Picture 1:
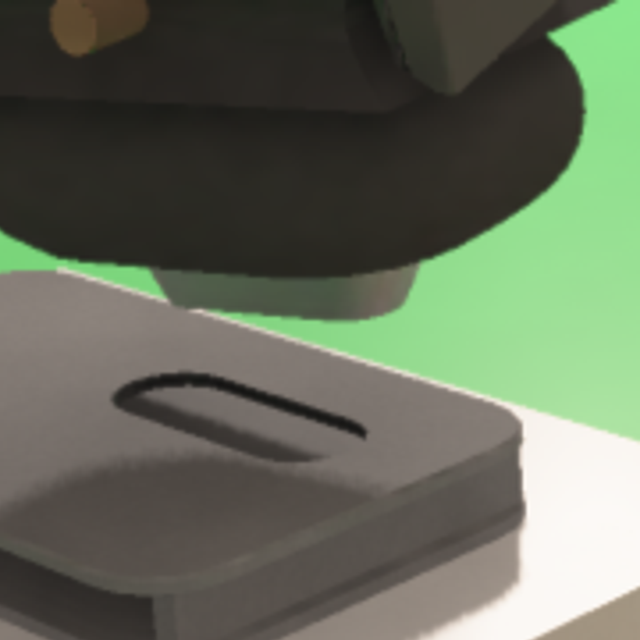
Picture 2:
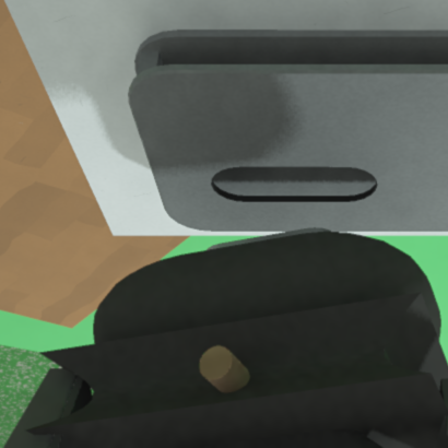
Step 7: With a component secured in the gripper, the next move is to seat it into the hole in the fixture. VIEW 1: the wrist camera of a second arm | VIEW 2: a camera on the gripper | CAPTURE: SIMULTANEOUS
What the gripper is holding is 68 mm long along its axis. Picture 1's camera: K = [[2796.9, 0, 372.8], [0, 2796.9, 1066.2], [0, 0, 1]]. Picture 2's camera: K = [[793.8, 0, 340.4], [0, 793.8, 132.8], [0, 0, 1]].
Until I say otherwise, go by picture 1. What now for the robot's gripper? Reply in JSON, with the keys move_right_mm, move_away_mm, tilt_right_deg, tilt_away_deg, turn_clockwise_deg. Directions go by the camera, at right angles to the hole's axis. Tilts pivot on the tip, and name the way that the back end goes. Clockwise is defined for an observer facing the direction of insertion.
{"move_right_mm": -5.6, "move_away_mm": 0.6, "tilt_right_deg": 2, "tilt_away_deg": -2, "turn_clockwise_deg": 14}
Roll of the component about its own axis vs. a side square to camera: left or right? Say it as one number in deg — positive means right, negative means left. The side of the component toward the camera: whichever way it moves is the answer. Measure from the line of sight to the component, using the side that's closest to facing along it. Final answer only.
-35.9
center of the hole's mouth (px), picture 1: (236, 415)
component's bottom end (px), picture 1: (285, 299)
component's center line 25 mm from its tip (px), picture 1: (252, 27)
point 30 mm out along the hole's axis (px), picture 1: (208, 102)
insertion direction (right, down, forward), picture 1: [0.06, 0.83, 0.56]
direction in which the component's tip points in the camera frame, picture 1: [0.10, 0.85, 0.52]
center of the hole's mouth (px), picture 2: (294, 185)
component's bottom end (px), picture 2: (270, 247)
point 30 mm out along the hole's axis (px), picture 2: (288, 336)
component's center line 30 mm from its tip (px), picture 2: (271, 411)
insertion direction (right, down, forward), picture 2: [0.00, -0.80, 0.59]
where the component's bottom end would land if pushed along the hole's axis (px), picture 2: (273, 195)
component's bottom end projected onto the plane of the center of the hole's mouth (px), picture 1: (293, 413)
